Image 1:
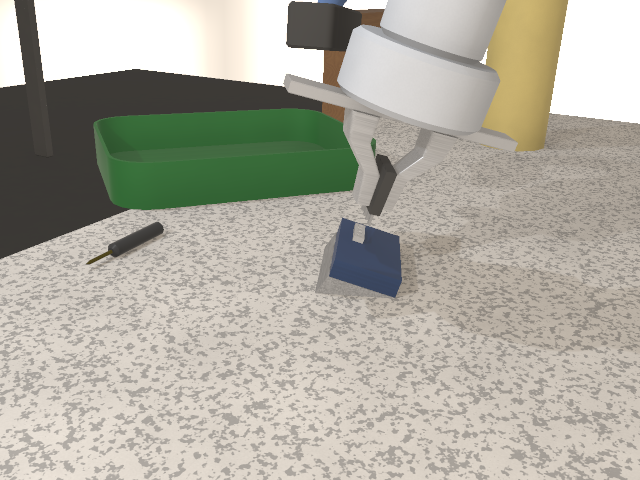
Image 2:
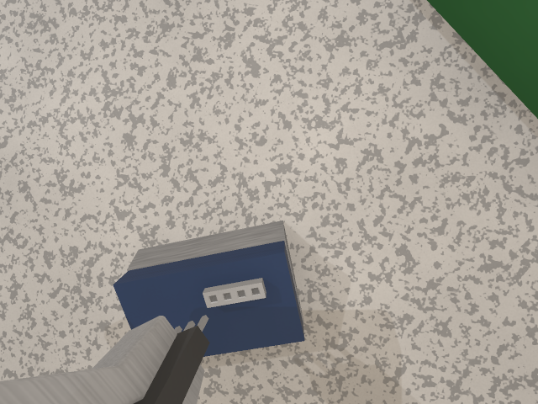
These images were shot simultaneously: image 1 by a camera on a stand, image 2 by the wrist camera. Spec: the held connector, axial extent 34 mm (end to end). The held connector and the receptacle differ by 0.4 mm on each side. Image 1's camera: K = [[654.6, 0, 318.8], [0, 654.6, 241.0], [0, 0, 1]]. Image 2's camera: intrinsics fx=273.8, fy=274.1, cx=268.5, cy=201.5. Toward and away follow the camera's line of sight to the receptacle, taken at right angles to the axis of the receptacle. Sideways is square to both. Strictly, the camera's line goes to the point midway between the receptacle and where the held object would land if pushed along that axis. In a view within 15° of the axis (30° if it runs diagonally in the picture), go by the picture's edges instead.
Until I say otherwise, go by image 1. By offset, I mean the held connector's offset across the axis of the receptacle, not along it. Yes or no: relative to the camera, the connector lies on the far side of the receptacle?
No

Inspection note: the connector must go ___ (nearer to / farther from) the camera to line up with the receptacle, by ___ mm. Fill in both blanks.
Farther from, 12.8 mm

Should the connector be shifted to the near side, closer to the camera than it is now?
No

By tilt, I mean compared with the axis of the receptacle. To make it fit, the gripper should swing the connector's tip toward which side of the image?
Right

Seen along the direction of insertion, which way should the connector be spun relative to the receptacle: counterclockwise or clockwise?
It should be spun clockwise.

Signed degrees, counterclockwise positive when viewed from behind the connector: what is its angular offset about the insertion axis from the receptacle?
+17

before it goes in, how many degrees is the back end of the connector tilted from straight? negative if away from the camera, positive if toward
+6°
